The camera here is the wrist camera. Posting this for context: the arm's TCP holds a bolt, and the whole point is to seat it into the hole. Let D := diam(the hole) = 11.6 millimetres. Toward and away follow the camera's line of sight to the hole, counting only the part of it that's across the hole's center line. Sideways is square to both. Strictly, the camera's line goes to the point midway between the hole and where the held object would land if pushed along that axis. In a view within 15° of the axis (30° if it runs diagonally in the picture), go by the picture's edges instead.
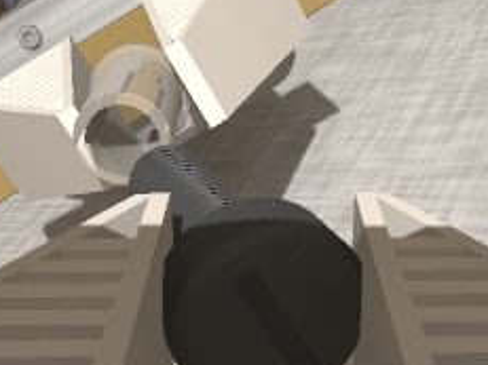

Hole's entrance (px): [122, 140]
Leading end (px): [166, 181]
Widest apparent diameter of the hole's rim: 76 px
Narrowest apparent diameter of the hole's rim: 70 px
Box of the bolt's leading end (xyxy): [128, 144, 202, 216]
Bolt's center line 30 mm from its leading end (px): [242, 279]
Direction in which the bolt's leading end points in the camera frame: [-0.37, -0.42, 0.83]
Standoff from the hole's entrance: 25.9 mm
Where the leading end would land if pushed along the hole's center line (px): [180, 120]
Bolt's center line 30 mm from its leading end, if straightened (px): [140, 292]

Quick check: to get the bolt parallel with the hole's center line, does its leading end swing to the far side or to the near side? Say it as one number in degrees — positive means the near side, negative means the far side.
7.7

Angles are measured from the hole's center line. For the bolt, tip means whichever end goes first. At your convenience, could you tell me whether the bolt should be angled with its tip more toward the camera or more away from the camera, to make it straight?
Toward

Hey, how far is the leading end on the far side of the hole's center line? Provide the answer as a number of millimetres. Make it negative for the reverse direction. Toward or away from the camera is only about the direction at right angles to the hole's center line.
-6.2

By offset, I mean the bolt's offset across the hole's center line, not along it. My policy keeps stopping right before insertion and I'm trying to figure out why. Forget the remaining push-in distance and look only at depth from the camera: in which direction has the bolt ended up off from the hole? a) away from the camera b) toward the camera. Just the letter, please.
b
